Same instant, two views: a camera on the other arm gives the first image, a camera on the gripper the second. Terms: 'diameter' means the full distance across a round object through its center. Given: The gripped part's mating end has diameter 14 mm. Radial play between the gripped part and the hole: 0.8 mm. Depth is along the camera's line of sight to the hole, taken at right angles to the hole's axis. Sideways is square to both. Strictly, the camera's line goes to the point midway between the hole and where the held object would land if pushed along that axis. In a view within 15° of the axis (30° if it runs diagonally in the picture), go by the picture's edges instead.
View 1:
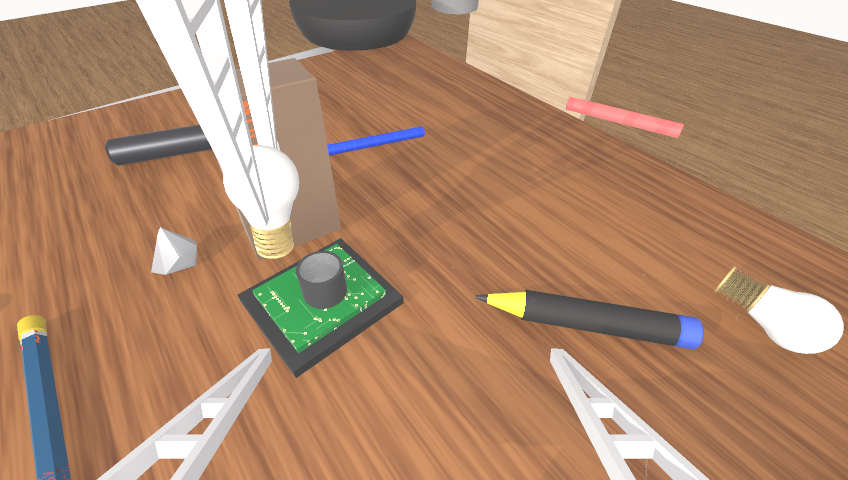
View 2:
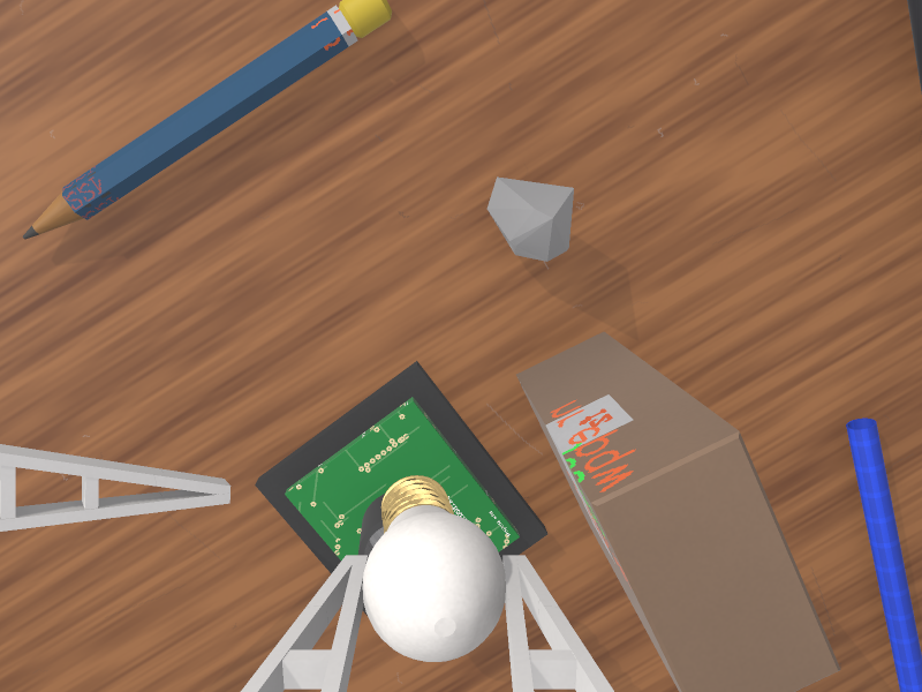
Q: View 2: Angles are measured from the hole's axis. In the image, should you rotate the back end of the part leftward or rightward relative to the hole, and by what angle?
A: Leftward, 6°
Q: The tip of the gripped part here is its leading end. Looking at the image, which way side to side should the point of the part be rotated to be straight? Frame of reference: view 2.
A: Right
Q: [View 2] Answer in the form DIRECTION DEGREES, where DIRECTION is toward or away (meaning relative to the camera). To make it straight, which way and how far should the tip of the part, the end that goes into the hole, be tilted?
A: away 4
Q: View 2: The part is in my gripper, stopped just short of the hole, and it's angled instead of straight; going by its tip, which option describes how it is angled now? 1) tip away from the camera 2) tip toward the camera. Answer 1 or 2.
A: 2
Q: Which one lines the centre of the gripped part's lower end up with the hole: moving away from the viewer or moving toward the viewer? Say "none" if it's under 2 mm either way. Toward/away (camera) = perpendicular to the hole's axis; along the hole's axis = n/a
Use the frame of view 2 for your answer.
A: away
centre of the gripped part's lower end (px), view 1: (275, 247)
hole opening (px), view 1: (319, 267)
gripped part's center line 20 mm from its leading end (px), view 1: (266, 203)
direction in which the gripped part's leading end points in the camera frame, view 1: [-0.07, 0.78, 0.62]
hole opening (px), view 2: (400, 556)
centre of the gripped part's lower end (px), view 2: (414, 505)
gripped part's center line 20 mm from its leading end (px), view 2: (427, 556)
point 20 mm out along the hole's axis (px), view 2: (400, 604)
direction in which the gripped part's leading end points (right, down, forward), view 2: [-0.17, -0.26, 0.95]
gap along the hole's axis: 9.2 mm
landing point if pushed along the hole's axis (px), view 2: (414, 488)
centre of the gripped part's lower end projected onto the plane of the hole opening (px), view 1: (280, 263)
